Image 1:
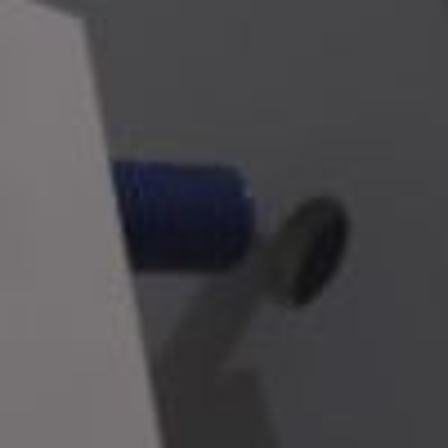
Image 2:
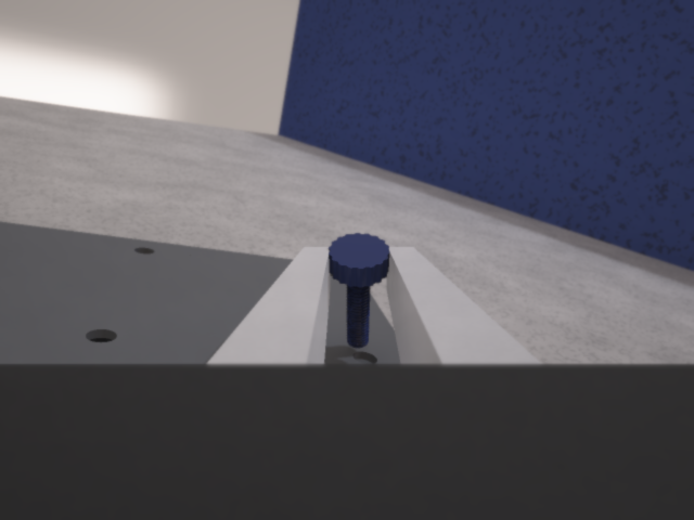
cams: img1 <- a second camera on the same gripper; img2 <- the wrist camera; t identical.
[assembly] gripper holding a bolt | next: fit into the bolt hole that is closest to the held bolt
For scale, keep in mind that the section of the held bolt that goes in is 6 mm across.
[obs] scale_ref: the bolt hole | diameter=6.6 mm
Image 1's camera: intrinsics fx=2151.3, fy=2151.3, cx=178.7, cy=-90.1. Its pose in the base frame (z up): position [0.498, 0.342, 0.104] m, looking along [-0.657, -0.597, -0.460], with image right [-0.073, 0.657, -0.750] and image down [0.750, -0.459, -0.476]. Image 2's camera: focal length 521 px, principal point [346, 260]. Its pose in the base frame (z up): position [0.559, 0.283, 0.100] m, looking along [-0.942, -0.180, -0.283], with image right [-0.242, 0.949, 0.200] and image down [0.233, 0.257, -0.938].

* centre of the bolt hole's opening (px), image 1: [305, 252]
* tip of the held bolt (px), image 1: [224, 219]
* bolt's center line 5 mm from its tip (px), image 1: [150, 217]
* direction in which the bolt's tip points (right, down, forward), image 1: [0.78, 0.11, 0.61]
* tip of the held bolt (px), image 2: [357, 340]
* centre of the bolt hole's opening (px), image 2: [365, 357]
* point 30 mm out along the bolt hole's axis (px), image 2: [390, 249]
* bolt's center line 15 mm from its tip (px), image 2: [358, 297]
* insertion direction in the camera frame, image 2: [-0.20, 0.94, 0.28]
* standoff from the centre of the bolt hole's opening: 3 mm
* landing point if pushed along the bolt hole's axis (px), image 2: [355, 351]
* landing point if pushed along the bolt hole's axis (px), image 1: [266, 243]

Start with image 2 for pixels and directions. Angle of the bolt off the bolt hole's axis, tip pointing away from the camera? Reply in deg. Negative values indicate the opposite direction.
21

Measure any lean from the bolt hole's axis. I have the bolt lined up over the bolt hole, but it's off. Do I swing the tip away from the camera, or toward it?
Toward the camera.

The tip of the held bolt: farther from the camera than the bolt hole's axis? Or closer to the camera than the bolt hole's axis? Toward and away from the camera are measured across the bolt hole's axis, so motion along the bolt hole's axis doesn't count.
farther

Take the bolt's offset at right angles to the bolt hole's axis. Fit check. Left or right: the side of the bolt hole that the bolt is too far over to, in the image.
Left

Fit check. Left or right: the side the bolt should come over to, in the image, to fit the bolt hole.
Right

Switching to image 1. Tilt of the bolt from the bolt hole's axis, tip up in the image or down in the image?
up

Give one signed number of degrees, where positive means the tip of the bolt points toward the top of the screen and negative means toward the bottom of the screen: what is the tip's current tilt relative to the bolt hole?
20

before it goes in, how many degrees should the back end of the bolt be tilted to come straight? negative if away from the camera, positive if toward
-10°
